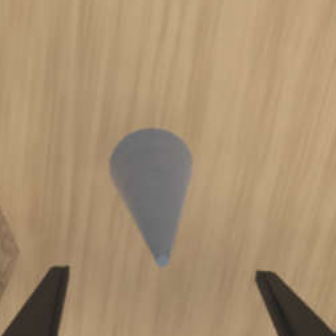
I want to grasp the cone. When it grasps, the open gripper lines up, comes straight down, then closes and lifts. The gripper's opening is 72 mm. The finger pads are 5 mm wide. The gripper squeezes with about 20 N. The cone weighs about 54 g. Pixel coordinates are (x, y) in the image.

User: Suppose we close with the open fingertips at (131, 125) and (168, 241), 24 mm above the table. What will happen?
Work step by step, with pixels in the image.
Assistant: Way in: clear.
The fingers overlap it by 60 mm from their tips.
Width at the pads: 36 mm
Once gripped, the pads press on it about 15° from head-on.
Weight: about 54 g
Center of mass: (153, 186), 1 mm horizontally from the middle of where it's gripped
The pads can hold that.
Answer: It's held firmly, and lifts cleanly.
